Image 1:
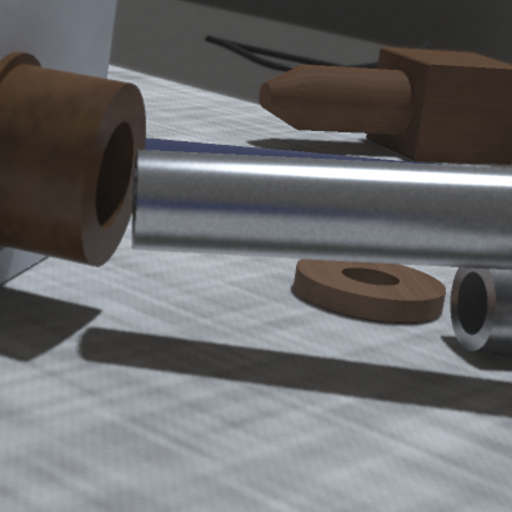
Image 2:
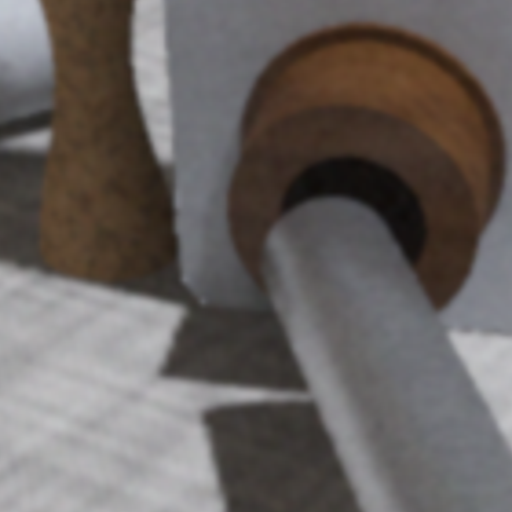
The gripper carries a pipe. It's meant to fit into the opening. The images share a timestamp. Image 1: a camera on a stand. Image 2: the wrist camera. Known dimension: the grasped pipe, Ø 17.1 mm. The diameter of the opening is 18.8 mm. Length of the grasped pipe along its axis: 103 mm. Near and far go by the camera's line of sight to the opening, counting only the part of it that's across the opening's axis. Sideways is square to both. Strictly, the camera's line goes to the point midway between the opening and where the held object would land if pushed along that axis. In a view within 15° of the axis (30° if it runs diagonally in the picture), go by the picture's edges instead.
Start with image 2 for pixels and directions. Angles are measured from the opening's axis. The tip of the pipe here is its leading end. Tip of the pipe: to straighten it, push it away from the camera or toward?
Toward

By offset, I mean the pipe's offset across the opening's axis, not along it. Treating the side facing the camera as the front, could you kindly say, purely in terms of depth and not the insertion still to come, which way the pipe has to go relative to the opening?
Toward the front

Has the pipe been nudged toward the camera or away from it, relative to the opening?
Away from it

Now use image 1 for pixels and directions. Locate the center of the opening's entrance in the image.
(115, 175)

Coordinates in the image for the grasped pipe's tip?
(134, 199)

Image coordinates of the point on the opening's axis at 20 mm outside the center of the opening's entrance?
(227, 198)

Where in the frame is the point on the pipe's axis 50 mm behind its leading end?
(433, 215)

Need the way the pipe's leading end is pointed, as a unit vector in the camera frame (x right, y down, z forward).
[-1.00, -0.05, 0.07]

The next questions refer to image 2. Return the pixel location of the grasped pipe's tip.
(329, 261)

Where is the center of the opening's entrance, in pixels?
(353, 225)

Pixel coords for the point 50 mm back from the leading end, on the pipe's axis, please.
(425, 456)

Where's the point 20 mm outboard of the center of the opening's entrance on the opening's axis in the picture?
(331, 302)

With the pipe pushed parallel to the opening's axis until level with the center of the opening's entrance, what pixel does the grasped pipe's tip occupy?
(334, 243)

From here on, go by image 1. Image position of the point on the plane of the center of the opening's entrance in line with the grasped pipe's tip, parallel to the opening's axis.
(108, 194)
